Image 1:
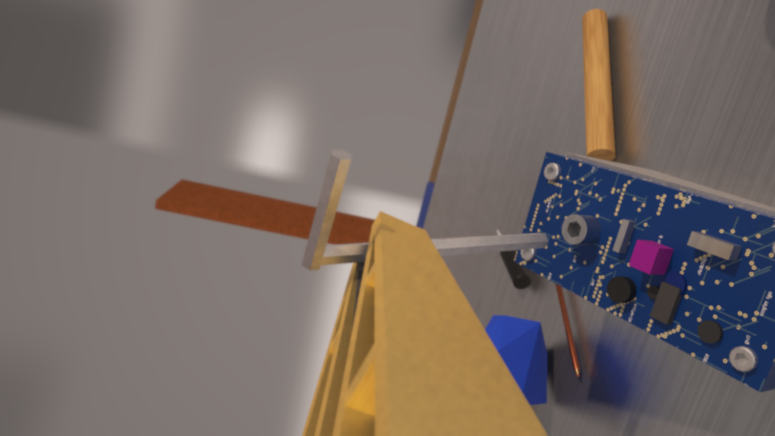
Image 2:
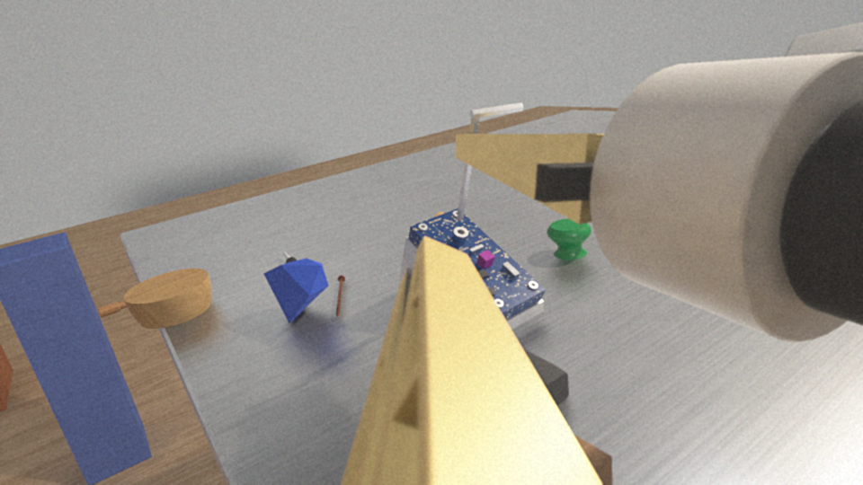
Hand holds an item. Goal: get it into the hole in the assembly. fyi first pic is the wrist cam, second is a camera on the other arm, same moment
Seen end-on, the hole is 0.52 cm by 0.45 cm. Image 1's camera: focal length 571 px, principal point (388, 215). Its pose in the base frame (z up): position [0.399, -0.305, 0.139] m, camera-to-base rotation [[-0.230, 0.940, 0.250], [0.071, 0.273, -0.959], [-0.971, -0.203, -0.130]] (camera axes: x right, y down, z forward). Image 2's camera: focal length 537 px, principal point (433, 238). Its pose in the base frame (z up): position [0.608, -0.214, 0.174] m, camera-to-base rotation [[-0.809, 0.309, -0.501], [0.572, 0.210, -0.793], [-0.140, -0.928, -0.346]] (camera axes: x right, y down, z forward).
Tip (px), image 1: (542, 240)
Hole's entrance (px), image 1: (574, 229)
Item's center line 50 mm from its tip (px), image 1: (394, 250)
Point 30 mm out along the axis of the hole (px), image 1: (501, 223)
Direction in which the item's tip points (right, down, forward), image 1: [0.84, -0.02, 0.54]
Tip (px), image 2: (460, 218)
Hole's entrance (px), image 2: (461, 231)
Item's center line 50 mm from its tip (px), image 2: (470, 148)
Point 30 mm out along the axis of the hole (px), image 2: (471, 192)
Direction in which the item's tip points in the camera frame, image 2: [-0.07, 0.70, 0.71]
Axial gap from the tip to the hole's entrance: 12.1 mm
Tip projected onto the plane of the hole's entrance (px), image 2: (456, 234)
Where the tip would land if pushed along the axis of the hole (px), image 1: (570, 242)
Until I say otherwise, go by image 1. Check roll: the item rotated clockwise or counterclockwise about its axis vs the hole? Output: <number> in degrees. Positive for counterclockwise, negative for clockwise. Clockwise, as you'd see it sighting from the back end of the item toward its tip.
-16
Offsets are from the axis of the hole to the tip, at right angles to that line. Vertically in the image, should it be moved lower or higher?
Higher
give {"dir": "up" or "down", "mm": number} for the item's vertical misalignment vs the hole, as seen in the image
{"dir": "down", "mm": 3.8}
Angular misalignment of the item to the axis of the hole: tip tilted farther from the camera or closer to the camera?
Closer
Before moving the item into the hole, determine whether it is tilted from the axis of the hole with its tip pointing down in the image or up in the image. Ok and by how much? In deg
Up, 5°
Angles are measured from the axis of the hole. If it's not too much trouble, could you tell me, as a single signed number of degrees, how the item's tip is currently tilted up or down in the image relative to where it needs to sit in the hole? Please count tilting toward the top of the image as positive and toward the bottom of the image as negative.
+5°
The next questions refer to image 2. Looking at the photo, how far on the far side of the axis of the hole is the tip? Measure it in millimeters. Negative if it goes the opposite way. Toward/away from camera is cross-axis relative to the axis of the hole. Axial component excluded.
-3.0
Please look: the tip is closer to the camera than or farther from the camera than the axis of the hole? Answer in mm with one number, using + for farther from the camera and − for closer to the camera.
-3.0
